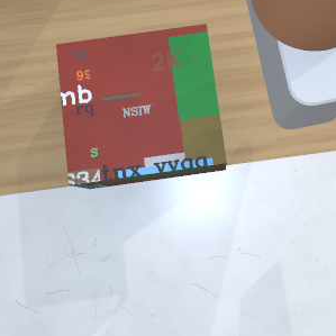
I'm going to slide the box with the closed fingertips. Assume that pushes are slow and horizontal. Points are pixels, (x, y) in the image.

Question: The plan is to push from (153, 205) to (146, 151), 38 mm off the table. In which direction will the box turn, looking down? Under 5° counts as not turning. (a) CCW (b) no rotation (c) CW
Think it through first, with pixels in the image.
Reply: In the image, it goes mostly up.
The center of mass is at (145, 110). Projected to the push's height, it's at (142, 106).
The push's line passes through the center of mass.
Pushing up, through the center of mass, slides it with almost no turn.
Answer: b
